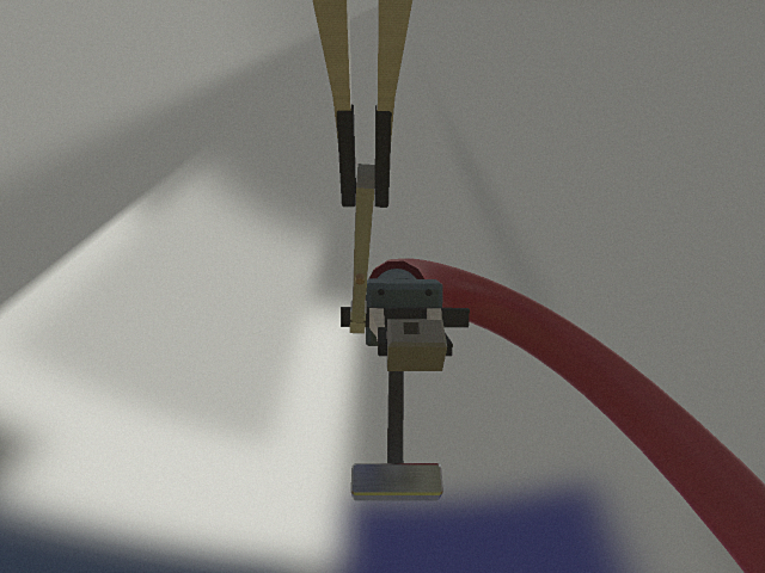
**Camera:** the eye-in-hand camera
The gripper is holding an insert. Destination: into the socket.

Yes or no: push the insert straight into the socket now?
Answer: No. Swing the insert's back end 4 degrees left and 4 degrees away from the camera, pivoting on its tip. Shift the insert 27 mm right and 6 mm away from the camera. Then push it straight in.

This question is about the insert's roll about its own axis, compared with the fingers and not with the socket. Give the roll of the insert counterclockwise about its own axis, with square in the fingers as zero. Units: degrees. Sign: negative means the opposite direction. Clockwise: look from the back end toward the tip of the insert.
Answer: 0

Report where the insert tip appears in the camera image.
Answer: [357, 327]

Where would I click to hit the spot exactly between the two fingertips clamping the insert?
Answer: [365, 202]

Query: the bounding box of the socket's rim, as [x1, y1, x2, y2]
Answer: [403, 322, 419, 334]

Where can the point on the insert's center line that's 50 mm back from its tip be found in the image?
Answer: [361, 251]

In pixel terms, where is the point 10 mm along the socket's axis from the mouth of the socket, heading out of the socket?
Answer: [412, 314]

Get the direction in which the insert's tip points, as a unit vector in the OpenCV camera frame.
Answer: [-0.08, 0.70, 0.71]

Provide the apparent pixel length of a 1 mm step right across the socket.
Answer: 1.9

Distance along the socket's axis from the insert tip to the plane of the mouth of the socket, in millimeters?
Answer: 6 mm

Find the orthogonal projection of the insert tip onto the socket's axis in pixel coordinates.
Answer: [412, 320]

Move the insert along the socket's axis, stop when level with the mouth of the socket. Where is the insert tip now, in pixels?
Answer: [357, 335]
